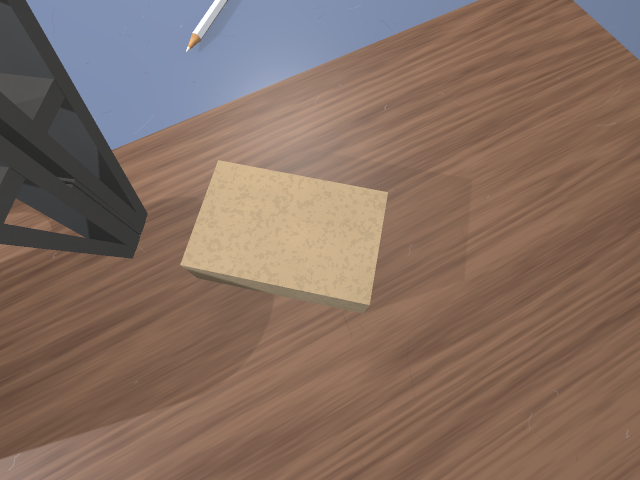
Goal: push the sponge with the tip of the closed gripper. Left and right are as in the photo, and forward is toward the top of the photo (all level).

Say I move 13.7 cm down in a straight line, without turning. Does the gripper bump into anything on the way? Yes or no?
Yes
